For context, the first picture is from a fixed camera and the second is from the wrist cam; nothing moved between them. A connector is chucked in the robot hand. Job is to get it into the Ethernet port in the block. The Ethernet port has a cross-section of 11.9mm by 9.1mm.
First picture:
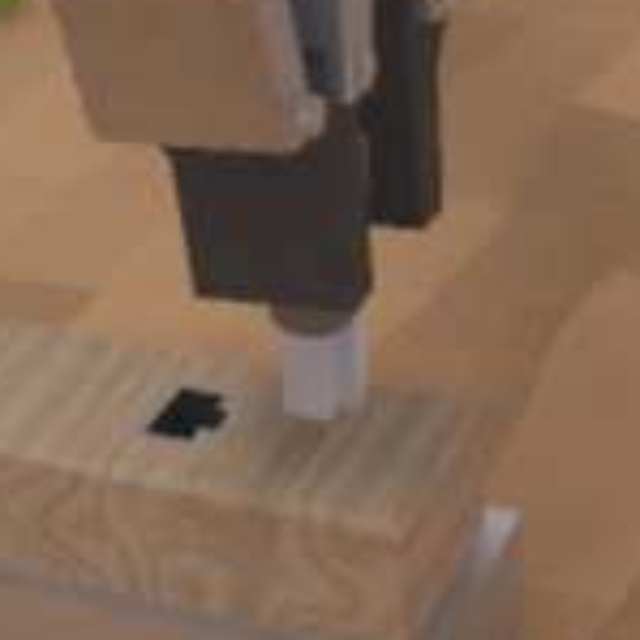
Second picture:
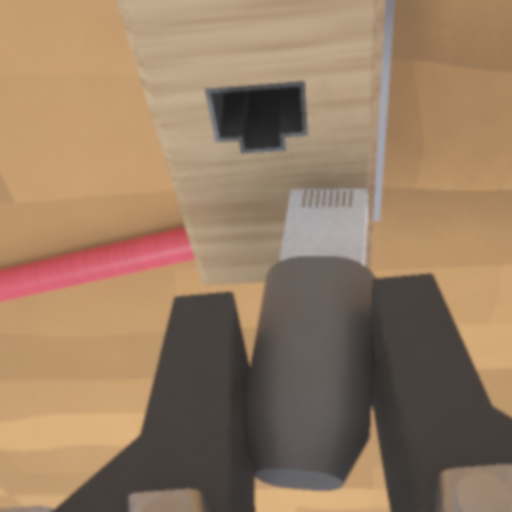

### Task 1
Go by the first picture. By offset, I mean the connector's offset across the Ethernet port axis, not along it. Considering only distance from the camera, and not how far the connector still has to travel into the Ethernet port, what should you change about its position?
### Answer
Move it closer to the camera
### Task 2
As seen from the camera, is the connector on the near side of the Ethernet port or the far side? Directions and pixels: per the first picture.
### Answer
far
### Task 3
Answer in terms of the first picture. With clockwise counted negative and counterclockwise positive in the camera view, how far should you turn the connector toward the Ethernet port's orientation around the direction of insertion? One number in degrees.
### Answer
-3°
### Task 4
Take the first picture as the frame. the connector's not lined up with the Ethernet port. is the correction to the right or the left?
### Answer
to the left
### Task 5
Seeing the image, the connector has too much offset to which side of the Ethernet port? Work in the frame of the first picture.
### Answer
The right
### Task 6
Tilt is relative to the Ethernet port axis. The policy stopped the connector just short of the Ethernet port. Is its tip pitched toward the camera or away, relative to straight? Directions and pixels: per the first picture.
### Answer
Its tip is pitched away from the camera.
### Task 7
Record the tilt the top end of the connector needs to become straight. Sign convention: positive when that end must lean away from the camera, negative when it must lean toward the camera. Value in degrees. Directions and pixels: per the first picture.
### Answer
9°
